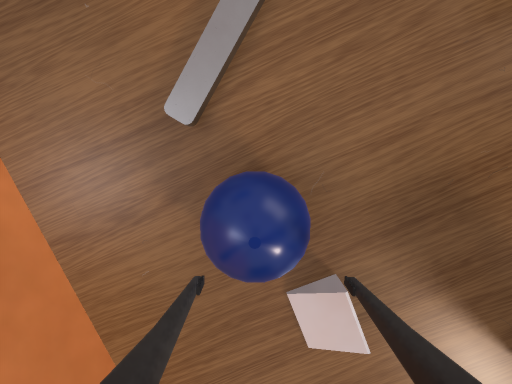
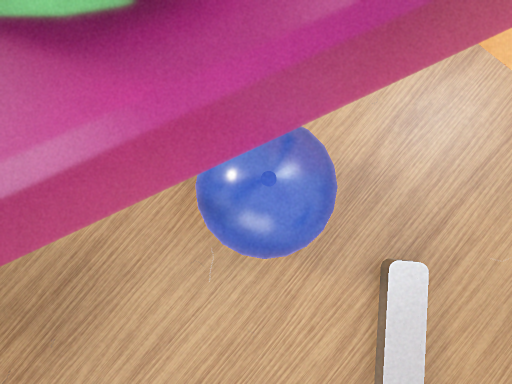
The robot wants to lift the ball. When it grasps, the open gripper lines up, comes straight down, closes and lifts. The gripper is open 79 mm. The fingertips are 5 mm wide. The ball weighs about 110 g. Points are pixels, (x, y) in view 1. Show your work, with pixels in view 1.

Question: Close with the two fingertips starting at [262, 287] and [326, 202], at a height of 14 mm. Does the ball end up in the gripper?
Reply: Way in: clear.
The fingers overlap it by 35 mm from their tips.
They meet a corner or a slope.
That's too steep for friction to hold.
Answer: No
